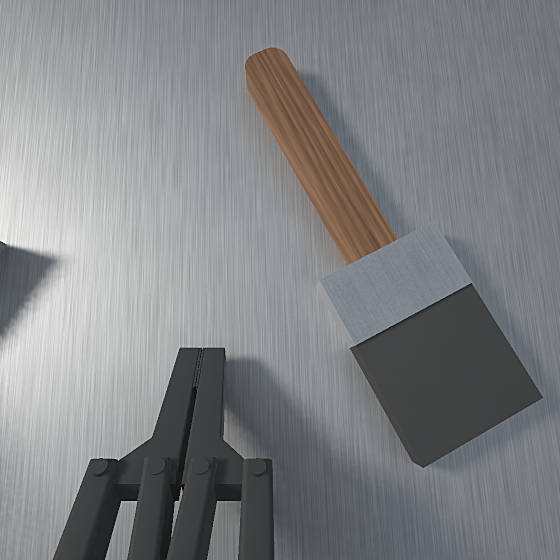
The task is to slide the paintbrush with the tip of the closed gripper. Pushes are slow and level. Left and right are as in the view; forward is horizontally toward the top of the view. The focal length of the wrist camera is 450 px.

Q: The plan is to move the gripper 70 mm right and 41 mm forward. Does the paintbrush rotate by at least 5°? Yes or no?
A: Yes

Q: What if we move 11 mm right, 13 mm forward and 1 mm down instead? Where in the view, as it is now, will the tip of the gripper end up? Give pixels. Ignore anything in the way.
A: [235, 320]
